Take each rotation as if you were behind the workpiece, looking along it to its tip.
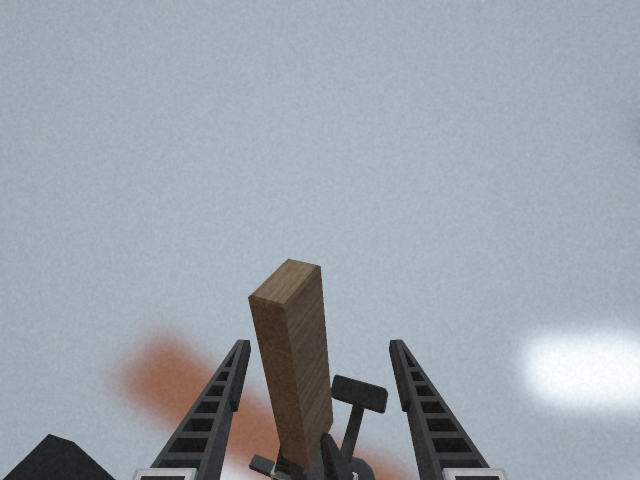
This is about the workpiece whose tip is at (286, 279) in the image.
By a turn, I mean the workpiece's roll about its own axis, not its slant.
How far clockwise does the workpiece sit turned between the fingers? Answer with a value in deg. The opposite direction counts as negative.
-5
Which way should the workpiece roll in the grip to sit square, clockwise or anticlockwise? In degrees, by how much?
clockwise, 5 degrees
